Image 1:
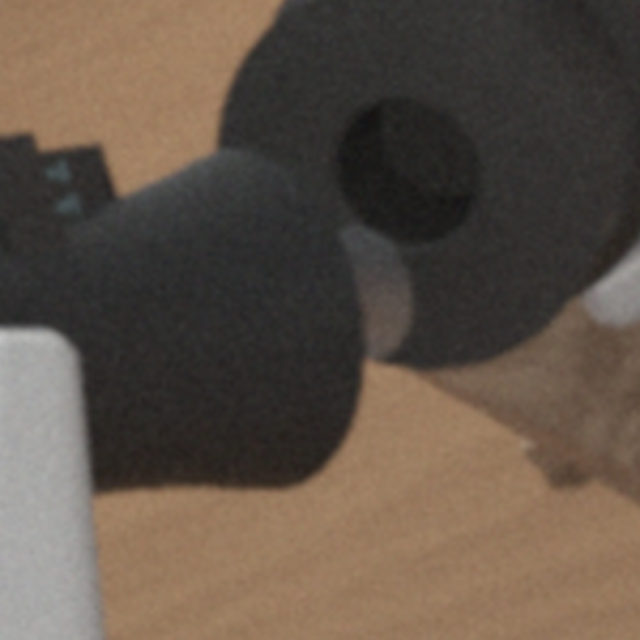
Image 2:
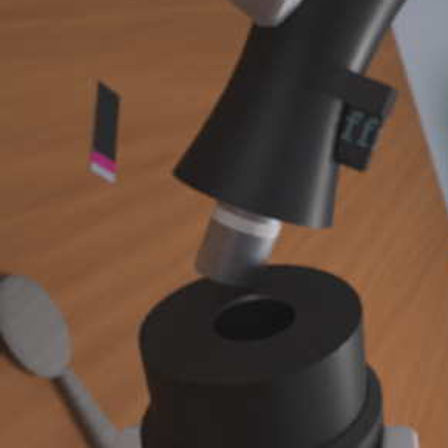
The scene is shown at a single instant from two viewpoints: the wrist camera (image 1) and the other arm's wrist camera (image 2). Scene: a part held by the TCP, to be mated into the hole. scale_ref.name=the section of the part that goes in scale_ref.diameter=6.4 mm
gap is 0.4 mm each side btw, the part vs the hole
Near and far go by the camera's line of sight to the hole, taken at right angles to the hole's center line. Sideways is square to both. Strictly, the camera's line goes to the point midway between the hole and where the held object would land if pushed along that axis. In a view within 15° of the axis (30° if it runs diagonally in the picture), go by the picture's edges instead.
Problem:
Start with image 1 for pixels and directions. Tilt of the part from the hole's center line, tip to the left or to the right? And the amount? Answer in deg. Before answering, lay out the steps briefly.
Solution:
Tip at (367, 291)
10 mm back along its center line: (217, 324)
If it were straight, that would be at (304, 369)
The difference has a component of 96.9 px to the left
At about 20.85 px/mm, that's 96.9 / 20.85 = 4.6 mm
Its rear end leans asin(4.6 / 10) = 27° that way, so its tip points to the right
Final answer: right, 27°
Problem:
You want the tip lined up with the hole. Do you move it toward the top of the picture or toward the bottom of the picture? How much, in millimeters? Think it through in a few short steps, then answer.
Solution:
Tip at (367, 291), hole at (404, 176)
Gap along the axis ≈ 2.0 mm
Pushed straight in, it lands at (378, 277)
Its miss has a component of 104.2 px toward the bottom of the picture
Scale that way ≈ 19.23 px/mm
Offset = 104.2 / 19.23 = 5.4 mm
Final answer: up, 5.4 mm
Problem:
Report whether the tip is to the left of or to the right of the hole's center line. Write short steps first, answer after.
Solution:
Tip at (367, 291), hole at (404, 176)
Gap along the axis ≈ 2.0 mm
Pushed straight in, it lands at (378, 277)
Its miss has a component of 24.8 px to the left
Scale that way ≈ 19.35 px/mm
Offset = 24.8 / 19.35 = 1.3 mm
Final answer: left
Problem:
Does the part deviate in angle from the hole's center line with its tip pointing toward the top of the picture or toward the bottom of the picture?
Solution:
down
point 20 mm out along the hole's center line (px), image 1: (273, 323)
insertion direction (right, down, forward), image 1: [0.33, -0.12, 0.94]
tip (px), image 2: (225, 275)
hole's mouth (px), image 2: (254, 316)
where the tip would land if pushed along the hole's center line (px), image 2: (228, 292)
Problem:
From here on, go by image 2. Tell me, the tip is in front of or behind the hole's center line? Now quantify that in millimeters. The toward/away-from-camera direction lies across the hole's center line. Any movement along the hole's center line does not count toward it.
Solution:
behind, 5.2 mm
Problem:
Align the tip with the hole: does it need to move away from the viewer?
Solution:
no
